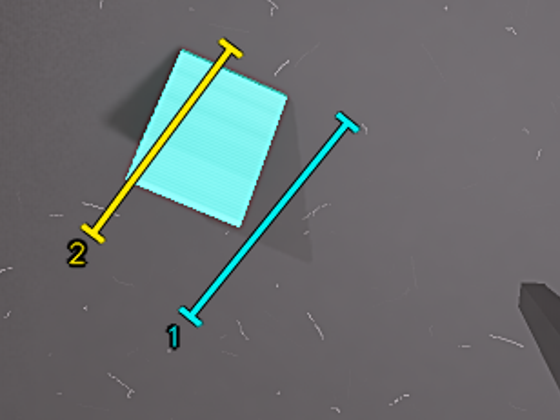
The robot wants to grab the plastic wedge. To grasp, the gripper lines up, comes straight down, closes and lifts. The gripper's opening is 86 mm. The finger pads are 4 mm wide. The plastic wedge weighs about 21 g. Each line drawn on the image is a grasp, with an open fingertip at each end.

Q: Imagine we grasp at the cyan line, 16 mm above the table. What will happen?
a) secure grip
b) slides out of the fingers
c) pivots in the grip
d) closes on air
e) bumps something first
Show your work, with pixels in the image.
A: Open fingertips: (190, 316) and (347, 122)
Way in: clear.
Between the pads: nothing. They close 8 mm to the side of it.
Answer: d
